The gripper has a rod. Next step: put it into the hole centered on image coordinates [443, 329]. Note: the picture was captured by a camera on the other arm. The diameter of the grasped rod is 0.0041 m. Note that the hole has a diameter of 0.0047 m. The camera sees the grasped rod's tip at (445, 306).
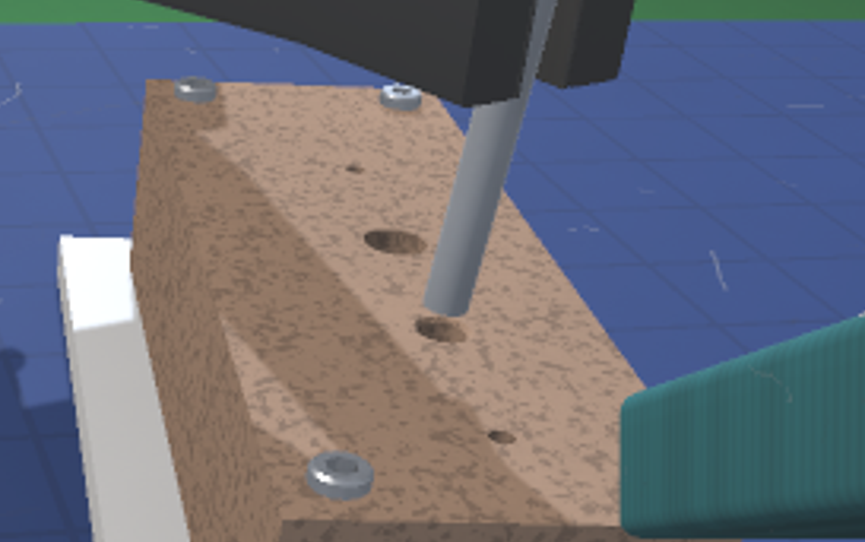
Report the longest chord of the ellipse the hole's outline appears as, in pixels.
51 px

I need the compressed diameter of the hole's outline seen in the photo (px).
21 px

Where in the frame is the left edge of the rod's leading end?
(422, 301)

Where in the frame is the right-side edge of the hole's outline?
(468, 333)

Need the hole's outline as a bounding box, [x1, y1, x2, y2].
[418, 318, 468, 340]

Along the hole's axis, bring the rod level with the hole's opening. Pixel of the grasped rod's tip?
(432, 364)

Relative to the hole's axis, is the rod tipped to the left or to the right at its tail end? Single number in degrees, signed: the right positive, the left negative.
+3

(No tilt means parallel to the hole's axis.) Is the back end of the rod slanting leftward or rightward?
It slants rightward.

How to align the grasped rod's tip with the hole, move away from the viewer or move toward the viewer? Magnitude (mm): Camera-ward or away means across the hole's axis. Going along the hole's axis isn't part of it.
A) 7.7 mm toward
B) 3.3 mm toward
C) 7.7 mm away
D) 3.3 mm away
C

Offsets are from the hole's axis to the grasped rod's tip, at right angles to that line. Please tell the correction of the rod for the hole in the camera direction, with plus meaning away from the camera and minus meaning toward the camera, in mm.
+7.7 mm
